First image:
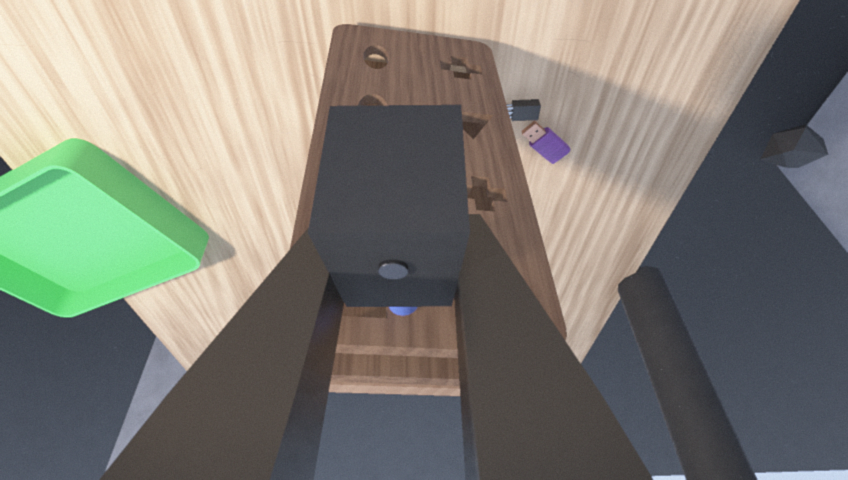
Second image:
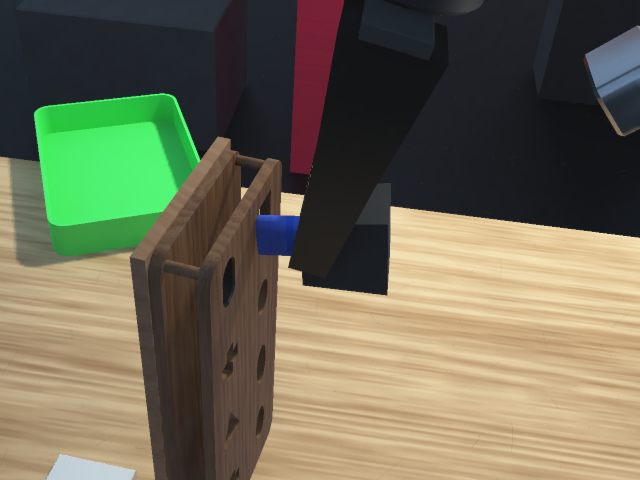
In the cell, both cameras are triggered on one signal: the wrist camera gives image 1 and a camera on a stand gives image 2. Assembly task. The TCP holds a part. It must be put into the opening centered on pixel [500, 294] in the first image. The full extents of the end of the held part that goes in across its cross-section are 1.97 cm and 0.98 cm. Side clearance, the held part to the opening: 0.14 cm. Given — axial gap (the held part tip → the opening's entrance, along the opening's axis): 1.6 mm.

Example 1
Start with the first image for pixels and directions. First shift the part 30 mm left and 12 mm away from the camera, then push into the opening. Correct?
No. That move goes the wrong way. Swing the part's tail end 7 degrees right and 9 degrees away from the camera, pivoting on its leading end. Move the part 30 mm right and 12 mm away from the camera. Then push it straight in.
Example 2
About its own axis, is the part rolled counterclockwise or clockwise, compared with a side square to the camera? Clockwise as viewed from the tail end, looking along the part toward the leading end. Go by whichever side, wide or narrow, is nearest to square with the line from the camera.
Clockwise
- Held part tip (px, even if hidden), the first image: (403, 288)
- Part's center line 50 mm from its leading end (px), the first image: (394, 186)
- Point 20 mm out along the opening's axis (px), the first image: (518, 258)
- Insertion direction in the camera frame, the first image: [-0.15, 0.65, 0.75]
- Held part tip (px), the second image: (258, 235)
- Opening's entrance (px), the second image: (229, 282)
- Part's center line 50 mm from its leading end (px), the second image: (370, 238)
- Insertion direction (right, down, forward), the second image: [-0.96, -0.22, 0.18]
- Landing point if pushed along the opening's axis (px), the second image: (255, 234)
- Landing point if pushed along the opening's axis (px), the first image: (403, 291)
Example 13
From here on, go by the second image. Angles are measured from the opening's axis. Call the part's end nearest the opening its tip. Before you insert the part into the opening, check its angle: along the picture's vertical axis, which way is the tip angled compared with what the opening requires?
Down
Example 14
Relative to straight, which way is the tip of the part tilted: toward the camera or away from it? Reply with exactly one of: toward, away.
toward
